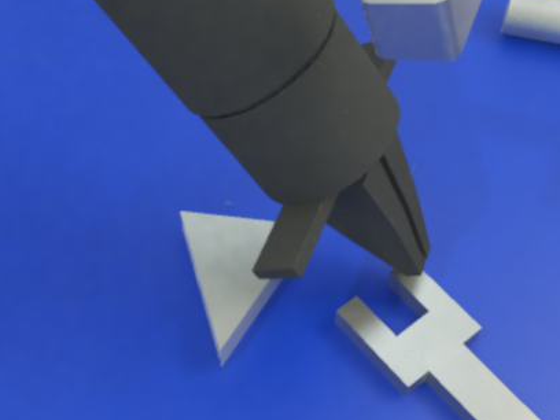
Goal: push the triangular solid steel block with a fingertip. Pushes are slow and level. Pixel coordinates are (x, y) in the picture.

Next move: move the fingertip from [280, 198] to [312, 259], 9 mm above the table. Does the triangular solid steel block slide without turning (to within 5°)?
No
